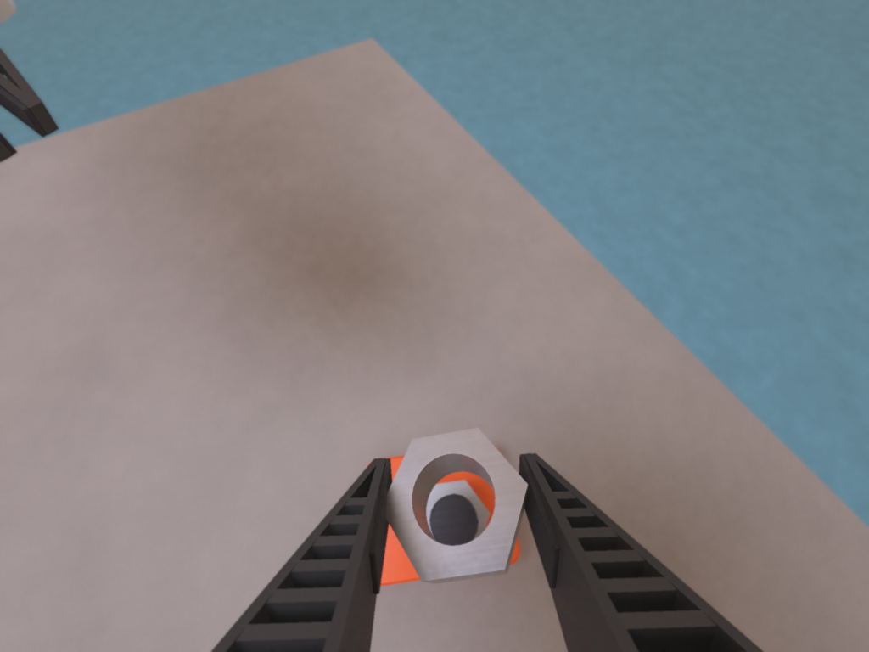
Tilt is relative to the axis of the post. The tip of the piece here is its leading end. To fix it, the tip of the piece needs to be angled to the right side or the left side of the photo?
It needs to be angled to the left side.
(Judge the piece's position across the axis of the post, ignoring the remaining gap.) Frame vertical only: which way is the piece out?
Toward the top
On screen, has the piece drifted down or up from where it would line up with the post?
Up
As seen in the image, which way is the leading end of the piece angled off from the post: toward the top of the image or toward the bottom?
bottom
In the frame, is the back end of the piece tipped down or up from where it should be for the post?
up
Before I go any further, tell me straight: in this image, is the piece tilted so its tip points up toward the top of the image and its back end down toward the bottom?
No
